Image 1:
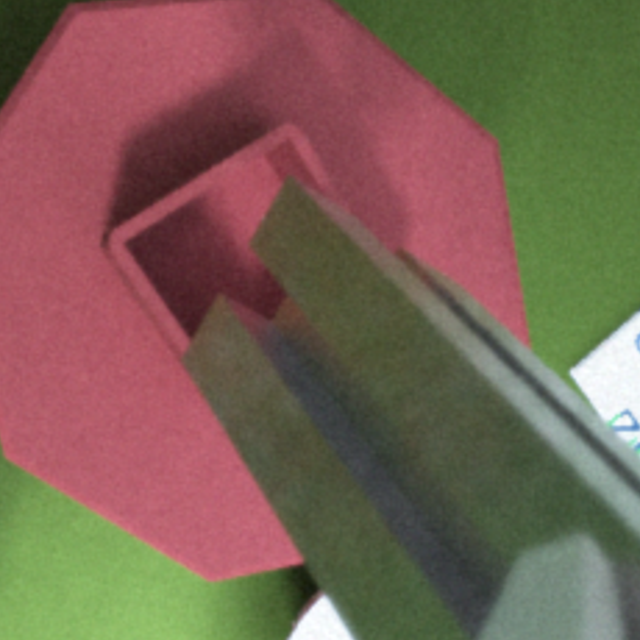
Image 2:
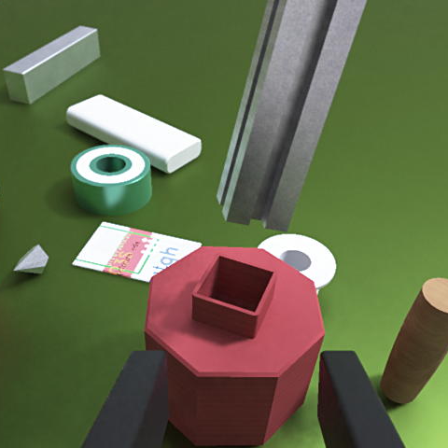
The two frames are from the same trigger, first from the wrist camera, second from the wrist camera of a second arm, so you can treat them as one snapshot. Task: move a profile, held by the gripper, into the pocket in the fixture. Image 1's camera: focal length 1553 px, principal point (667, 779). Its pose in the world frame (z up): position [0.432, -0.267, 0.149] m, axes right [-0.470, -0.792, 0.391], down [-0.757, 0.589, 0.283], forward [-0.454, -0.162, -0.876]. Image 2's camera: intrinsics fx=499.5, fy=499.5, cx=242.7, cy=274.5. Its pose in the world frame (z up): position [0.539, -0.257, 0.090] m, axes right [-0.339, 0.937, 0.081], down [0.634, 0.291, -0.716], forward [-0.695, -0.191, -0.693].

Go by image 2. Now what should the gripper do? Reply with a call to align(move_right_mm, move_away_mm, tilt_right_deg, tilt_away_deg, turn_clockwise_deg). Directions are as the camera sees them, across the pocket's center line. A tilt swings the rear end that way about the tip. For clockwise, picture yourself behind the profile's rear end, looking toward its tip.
align(-2.3, -3.0, -10, -16, 28)
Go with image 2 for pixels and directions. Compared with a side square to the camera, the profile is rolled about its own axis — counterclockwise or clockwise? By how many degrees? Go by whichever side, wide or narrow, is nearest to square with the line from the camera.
18° counterclockwise
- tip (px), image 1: (323, 320)
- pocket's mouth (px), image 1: (265, 279)
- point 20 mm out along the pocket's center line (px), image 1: (298, 280)
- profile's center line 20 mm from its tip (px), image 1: (388, 399)
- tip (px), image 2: (250, 213)
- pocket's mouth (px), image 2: (236, 282)
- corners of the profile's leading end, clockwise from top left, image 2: (216, 196), (272, 206), (286, 232), (225, 221)
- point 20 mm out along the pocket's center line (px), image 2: (240, 240)
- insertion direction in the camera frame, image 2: [-0.08, 0.72, 0.69]
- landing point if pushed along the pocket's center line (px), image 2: (243, 277)
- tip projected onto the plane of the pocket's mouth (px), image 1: (273, 314)
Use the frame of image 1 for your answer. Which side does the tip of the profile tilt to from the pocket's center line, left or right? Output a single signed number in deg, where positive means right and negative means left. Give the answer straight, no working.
-4
